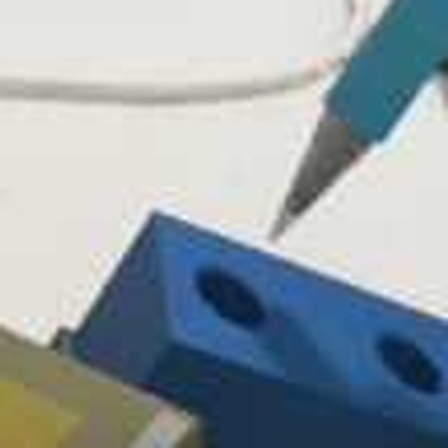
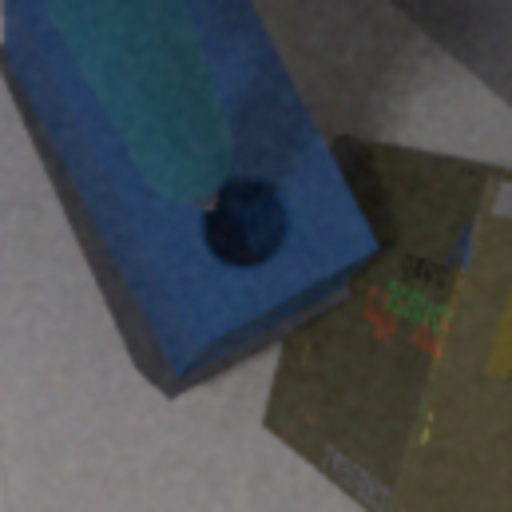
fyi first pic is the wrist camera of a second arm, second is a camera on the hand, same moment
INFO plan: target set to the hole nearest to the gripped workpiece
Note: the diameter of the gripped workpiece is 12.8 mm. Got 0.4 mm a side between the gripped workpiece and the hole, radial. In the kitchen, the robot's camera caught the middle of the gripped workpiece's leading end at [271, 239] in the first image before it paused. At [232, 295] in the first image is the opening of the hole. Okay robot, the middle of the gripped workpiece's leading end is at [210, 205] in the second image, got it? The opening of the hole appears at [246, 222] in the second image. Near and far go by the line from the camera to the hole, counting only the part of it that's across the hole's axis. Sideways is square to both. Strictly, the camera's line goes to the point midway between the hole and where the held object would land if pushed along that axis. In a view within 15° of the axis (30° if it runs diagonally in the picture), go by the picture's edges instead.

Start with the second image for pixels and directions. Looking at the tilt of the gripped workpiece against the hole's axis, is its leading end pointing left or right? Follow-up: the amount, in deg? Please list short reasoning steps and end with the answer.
Leading end at [210, 205]
50 mm back along its center line: [156, 88]
If it were straight, that would be at [261, 86]
The difference has a component of 94.8 px left
At about 8.48 px/mm, that's 94.8 / 8.48 = 11.2 mm
Its tail end leans asin(11.2 / 50) = 13° that way, so its leading end points right
So: Right, 13 degrees
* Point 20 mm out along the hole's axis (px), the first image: [291, 209]
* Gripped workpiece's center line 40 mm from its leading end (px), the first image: [401, 50]
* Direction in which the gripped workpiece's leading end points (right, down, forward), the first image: [-0.55, 0.83, 0.11]
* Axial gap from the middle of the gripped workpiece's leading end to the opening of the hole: 9.3 mm
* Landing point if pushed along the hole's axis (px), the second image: [203, 222]
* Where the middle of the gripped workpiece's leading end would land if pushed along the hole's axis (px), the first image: [245, 278]
